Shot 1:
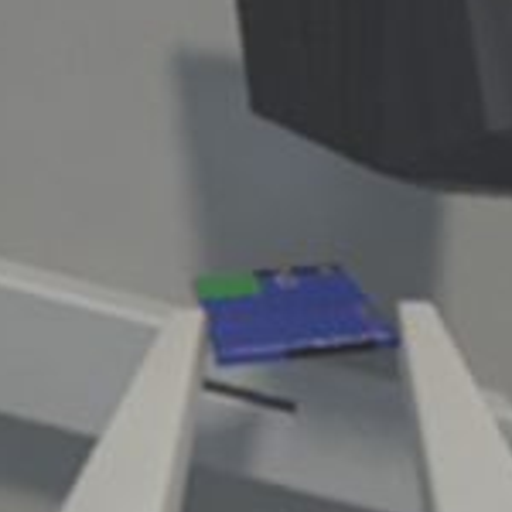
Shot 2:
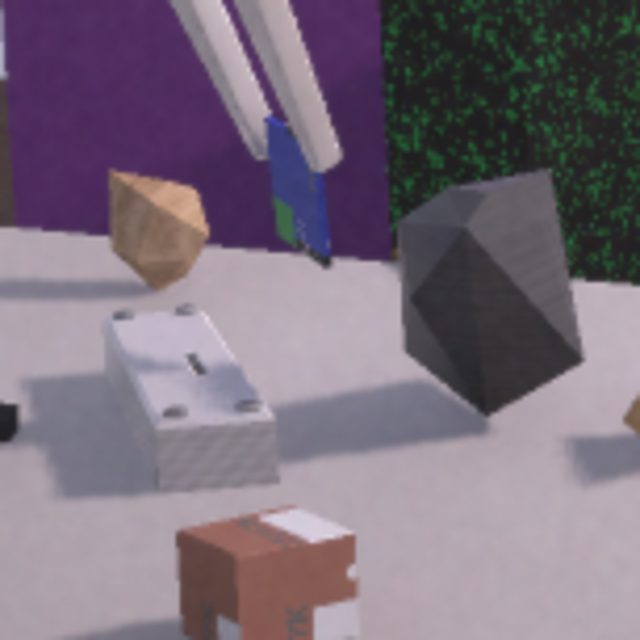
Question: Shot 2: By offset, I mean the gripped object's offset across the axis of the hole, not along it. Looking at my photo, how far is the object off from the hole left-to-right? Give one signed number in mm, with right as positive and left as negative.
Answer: +28.3 mm

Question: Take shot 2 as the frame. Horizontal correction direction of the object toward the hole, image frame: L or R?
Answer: L

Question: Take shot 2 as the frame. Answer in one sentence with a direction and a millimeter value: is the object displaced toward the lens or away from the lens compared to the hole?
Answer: It is displaced 4.2 mm away from the lens.

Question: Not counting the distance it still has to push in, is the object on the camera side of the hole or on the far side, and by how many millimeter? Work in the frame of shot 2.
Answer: On the far side, 4.2 mm.

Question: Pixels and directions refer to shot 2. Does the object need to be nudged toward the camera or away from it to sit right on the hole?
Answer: Toward it

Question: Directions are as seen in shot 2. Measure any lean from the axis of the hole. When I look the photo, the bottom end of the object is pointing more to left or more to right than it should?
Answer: right

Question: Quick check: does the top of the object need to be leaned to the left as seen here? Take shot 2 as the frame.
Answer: No.

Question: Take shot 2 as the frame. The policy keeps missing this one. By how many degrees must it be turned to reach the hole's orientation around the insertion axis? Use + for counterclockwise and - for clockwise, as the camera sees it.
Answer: -18°

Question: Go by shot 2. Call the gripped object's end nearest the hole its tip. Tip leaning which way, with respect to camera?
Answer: Away from the camera.

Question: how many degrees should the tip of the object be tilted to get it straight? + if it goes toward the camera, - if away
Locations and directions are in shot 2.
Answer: +15°
